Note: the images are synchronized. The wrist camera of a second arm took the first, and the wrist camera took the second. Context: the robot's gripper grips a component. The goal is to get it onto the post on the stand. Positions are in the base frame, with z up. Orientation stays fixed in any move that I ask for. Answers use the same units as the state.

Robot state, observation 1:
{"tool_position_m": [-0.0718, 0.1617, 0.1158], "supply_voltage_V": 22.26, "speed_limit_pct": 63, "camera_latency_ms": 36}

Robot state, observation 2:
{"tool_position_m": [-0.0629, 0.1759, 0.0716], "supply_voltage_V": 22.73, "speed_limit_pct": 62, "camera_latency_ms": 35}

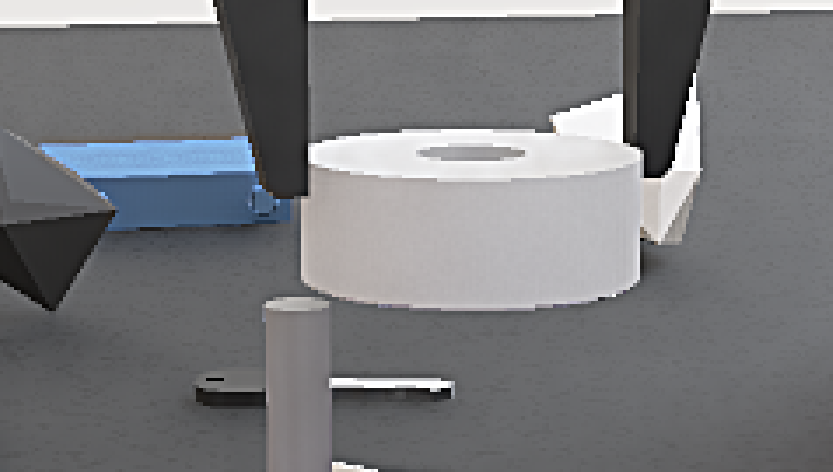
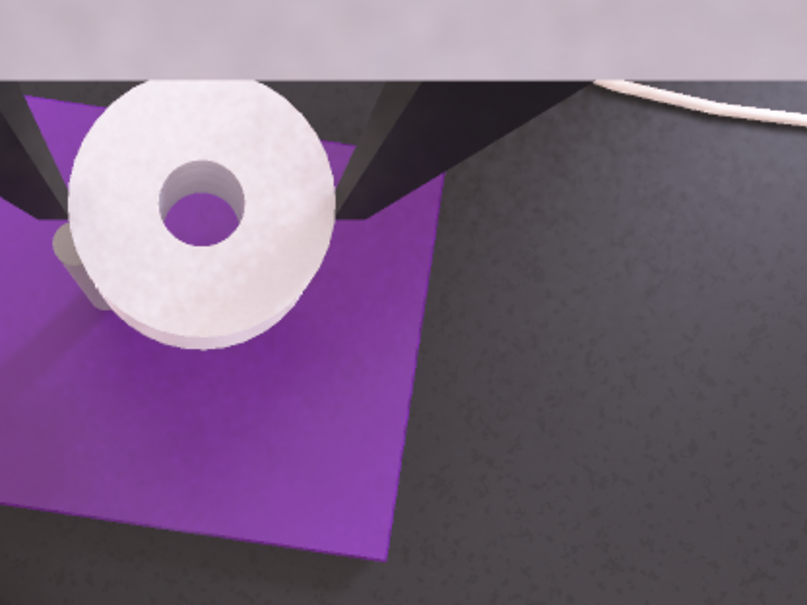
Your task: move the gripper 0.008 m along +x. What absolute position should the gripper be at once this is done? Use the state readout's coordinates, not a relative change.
[-0.0549, 0.1759, 0.0716]
